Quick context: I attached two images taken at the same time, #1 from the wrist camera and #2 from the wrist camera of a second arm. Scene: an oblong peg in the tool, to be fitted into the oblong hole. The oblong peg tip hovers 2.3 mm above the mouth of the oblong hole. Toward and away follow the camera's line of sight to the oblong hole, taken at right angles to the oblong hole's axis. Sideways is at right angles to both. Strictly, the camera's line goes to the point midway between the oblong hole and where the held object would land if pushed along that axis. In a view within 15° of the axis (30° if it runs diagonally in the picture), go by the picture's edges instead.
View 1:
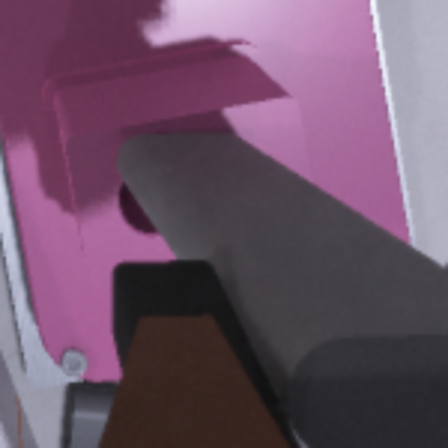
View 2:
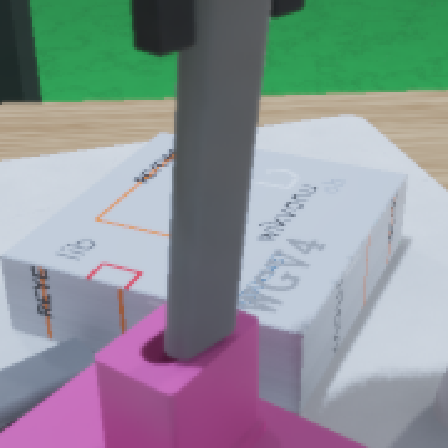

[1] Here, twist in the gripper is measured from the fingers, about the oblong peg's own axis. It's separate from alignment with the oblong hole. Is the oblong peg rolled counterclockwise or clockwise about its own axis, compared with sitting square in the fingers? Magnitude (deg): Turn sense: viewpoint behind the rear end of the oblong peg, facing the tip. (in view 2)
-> 0 degrees
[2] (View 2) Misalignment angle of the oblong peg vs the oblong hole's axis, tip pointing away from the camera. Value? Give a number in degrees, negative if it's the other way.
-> +6
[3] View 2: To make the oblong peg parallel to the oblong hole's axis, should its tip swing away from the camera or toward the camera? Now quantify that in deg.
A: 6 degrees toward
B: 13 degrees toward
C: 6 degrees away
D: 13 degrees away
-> A
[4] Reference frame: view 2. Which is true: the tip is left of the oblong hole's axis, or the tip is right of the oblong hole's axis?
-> right
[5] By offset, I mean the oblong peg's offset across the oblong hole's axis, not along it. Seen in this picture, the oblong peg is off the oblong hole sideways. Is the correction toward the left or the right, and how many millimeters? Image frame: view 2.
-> Toward the left, 5.1 mm
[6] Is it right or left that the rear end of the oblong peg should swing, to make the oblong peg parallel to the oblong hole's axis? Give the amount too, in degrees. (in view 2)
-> left, 5 degrees
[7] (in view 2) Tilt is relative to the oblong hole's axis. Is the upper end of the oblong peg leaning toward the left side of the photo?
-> No
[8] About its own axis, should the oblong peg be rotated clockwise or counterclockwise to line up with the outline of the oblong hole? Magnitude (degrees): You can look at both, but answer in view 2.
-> counterclockwise, 9 degrees
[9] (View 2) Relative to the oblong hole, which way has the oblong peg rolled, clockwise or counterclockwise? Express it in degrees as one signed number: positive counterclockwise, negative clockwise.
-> -9
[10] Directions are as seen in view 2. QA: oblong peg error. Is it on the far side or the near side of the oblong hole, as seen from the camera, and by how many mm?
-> Near side, 3.0 mm
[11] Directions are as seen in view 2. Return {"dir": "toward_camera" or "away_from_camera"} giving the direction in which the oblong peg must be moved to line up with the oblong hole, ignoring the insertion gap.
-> {"dir": "away_from_camera"}
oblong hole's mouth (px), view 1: [193, 193]
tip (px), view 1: [184, 160]
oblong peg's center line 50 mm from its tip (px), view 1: [260, 231]
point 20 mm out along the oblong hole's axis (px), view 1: [218, 239]
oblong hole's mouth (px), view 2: [178, 337]
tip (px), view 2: [200, 336]
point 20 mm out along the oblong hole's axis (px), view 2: [175, 266]
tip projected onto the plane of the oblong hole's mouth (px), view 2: [200, 344]
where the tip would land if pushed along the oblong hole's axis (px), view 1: [181, 156]
